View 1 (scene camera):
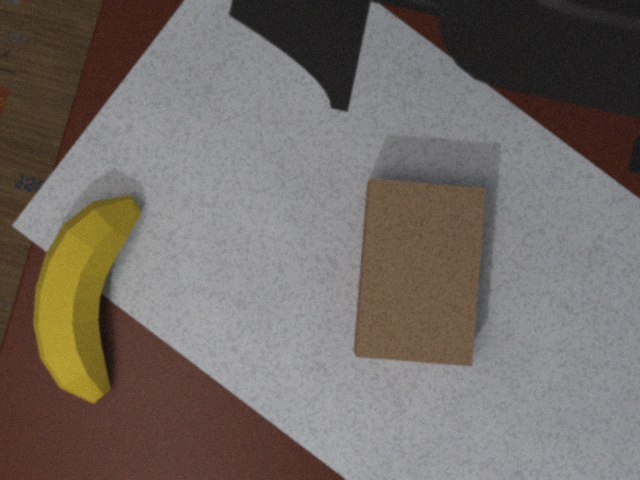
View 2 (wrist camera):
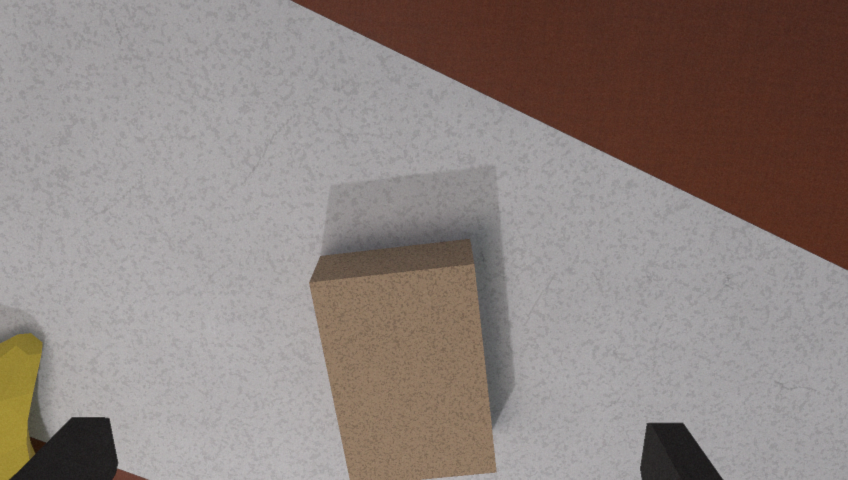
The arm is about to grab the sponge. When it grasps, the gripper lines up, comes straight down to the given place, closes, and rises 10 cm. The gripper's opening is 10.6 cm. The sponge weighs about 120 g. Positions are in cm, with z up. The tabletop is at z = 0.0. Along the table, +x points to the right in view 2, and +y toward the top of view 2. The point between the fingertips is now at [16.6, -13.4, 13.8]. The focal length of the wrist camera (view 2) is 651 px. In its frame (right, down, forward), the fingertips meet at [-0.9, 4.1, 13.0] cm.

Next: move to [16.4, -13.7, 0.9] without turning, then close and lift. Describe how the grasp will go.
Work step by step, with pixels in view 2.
Open fingertips: [261, 235] and [534, 237]
Their height above the table: 0.9 cm
Way in: clear.
The fingers overlap it by 1.8 cm from their tips.
They only catch its edge, so the first finger pushes it aside.
Answer: A finger catches its edge, and pushes it aside.
